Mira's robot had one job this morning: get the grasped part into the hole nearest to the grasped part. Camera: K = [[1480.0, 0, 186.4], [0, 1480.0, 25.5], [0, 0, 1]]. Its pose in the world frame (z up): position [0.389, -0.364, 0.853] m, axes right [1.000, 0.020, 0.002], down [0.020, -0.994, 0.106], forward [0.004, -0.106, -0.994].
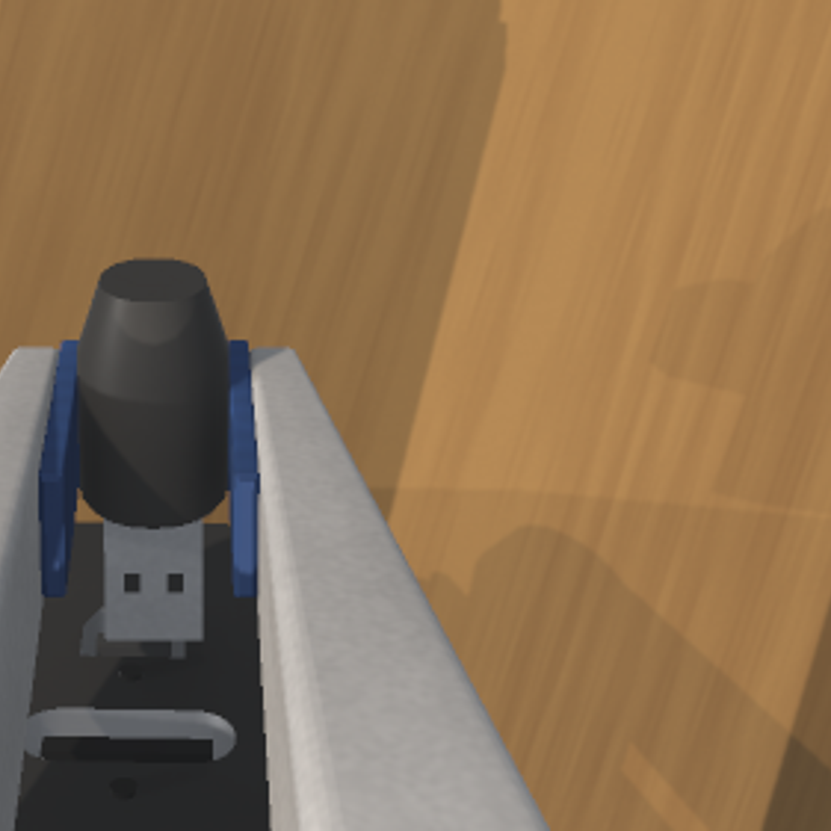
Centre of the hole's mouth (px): (134, 631)
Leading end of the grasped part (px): (155, 614)
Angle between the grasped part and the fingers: 90°
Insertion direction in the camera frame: [-0.02, 0.99, 0.11]
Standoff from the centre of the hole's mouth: 2 mm
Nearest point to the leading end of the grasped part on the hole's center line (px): (134, 608)
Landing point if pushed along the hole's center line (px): (154, 637)

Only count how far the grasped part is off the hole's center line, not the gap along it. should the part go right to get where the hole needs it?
no

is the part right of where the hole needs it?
yes

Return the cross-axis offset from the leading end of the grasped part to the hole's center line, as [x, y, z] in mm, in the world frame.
[-1.8, 0.0, -0.9]

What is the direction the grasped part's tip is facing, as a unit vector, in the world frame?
[0.02, -0.99, -0.16]

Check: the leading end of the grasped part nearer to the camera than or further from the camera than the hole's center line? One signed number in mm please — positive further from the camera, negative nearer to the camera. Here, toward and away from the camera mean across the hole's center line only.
-1

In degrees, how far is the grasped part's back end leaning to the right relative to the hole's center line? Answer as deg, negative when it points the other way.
-1

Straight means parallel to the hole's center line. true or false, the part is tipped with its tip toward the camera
false

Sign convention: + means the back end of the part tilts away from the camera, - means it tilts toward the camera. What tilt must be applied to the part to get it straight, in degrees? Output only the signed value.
+9
